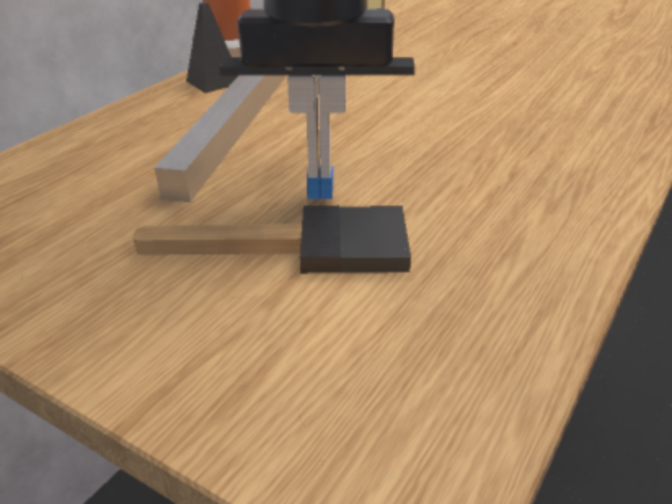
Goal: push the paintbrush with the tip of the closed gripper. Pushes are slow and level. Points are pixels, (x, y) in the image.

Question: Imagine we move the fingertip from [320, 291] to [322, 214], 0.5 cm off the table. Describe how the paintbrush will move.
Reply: It slides, and turns counterclockwise by about 20° (seen from above).
